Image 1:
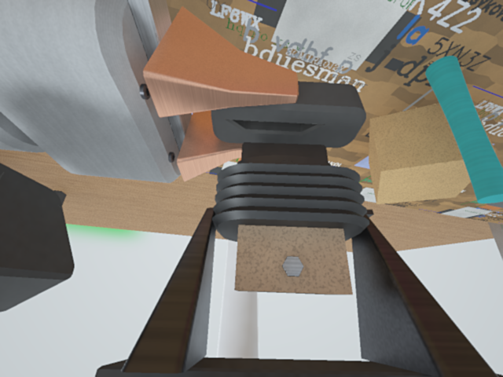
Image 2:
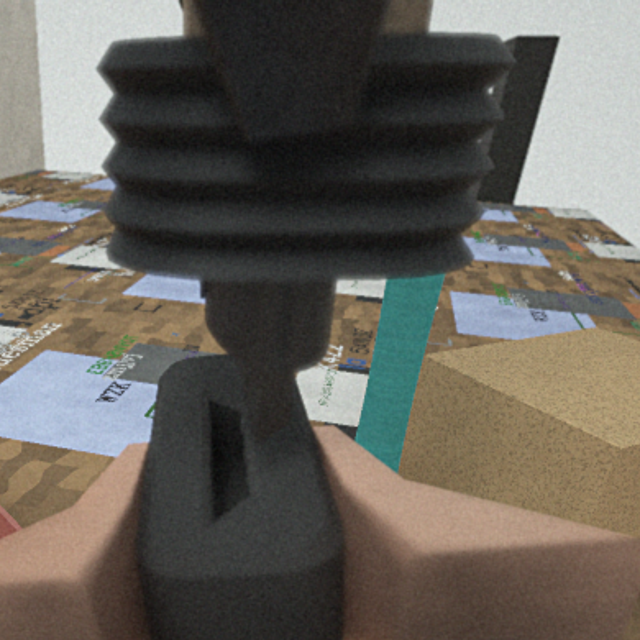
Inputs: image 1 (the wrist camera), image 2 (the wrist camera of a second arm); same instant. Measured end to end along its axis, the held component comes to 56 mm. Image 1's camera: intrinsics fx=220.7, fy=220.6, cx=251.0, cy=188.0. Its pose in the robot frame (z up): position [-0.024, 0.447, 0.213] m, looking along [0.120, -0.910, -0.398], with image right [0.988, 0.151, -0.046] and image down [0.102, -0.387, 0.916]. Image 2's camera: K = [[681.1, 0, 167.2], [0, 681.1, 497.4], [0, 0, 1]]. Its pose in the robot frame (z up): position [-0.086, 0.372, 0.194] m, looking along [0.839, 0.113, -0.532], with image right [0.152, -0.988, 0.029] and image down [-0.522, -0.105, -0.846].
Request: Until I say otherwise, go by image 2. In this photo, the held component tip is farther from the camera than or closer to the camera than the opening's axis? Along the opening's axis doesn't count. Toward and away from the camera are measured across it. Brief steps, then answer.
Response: Image 2: tip at (259,387), opening at (226,443)
Image 1: tip at (283,146), opening at (274,128)
Let g be the gap along the axis, d the offset away from image 2's camera, and s the offset to the right in image 2
s ≈ 4.7 mm
In image 2 it looks 6.9 mm out along the axis: 0.89 g + 0.45 d - 0.01 s = 6.9
In image 1 it looks 3.4 mm across the axis (right is positive): 0.98 d - 0.19 s = 3.4
Solving: g = 5.6 mm, d = 4.4 mm
=> farther

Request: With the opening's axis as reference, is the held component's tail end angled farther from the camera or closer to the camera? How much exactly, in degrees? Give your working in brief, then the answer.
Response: If it were straight, the held component would be seen about 68° from end-on
It's seen about 68° from end-on
Its tail end leans 68 - 68 = 0°
=> 0°

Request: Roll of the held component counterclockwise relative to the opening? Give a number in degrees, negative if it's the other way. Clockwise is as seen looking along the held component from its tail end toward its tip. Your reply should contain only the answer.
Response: 2

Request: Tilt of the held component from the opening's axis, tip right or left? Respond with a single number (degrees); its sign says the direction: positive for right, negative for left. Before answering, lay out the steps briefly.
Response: Tip at (259,387)
20 mm back along its center line: (269,226)
If it were straight, that would be at (250,227)
The difference has a component of 19.3 px right
At about 8.71 px/mm, that's 19.3 / 8.71 = 2.2 mm
Its tail end leans asin(2.2 / 20) = 6° that way, so its tip points left
=> -6

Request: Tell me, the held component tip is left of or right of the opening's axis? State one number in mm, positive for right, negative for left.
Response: 4.7

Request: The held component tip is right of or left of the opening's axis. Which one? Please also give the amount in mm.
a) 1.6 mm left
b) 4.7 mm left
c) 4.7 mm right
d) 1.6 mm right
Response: c
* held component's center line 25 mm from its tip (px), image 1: (285,201)
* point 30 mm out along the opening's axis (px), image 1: (277,189)
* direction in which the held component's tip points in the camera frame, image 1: [0.04, -0.90, 0.43]
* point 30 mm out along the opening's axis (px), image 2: (205,196)
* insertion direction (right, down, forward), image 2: [0.12, 0.85, 0.51]
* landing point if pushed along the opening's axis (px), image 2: (261,426)
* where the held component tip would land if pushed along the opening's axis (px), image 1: (282,136)

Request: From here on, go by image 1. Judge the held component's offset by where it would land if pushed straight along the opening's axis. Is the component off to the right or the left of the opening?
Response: It's off to the right.

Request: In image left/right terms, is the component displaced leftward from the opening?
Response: No
